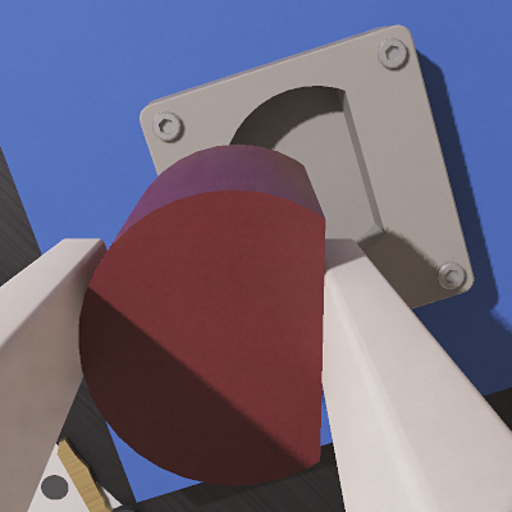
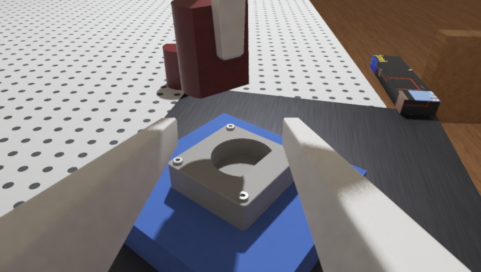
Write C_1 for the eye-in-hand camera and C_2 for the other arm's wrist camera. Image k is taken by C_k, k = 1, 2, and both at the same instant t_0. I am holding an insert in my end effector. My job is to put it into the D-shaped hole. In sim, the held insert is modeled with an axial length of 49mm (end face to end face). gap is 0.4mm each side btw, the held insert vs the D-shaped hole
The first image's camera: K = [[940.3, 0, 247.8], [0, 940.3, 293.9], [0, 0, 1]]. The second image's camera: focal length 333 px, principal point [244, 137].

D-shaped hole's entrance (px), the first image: [314, 180]
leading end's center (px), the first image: [237, 258]
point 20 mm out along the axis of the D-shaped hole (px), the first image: [325, 193]
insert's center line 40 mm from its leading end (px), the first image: [234, 324]
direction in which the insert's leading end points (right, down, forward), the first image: [0.00, -0.27, 0.96]
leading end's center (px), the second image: [215, 84]
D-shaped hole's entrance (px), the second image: [242, 155]
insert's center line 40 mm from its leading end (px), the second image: [210, 17]
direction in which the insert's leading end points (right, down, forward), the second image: [0.02, 0.85, 0.53]
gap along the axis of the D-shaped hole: 46 mm
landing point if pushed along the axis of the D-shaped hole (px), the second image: [217, 145]
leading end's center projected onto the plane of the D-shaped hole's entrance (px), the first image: [231, 214]
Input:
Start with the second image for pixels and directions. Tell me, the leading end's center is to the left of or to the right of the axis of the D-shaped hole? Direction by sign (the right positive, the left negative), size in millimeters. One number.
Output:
-17
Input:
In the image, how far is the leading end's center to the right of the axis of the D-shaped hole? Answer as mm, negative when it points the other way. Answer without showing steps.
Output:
-17
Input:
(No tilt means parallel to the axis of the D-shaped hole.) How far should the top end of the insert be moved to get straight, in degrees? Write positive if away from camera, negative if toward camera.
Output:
-2°
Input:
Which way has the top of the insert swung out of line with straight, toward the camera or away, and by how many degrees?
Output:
Away from the camera, 2°
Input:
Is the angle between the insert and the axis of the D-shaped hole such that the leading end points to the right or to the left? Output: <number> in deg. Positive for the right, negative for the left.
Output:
+2
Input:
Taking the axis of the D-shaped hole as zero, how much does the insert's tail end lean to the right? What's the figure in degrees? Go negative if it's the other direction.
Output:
-2
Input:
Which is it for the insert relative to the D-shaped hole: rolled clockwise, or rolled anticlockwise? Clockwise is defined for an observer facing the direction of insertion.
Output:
clockwise
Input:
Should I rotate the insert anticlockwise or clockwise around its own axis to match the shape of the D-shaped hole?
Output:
anticlockwise
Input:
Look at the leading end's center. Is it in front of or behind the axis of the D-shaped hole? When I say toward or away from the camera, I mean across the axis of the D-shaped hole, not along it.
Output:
behind
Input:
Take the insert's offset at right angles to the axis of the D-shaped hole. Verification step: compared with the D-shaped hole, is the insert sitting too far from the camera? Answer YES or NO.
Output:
YES
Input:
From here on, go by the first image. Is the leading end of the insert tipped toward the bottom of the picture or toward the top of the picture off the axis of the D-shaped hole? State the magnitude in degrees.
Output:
up, 1°
